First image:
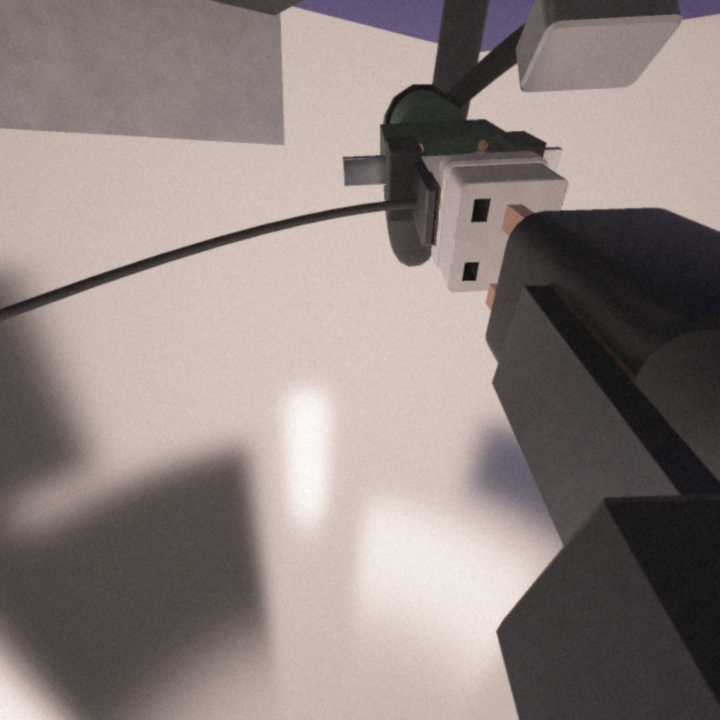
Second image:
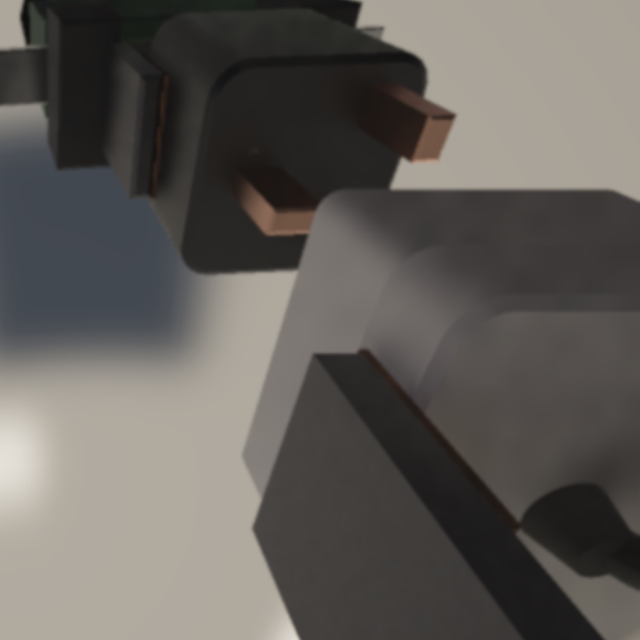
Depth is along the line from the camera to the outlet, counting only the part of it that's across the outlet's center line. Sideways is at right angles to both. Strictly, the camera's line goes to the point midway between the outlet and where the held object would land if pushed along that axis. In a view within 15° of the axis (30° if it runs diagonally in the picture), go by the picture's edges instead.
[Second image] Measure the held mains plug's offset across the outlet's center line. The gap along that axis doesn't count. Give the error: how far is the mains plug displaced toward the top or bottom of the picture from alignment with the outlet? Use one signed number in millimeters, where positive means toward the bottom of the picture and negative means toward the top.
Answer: -6.1 mm

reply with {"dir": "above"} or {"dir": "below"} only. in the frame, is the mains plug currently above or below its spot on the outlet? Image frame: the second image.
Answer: {"dir": "above"}

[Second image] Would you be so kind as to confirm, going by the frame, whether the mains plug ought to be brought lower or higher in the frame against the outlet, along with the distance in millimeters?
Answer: Lower, 6.1 mm

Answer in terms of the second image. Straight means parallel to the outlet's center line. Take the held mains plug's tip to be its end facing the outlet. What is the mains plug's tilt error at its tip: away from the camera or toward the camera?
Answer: The tip is off by 4° away from the camera.
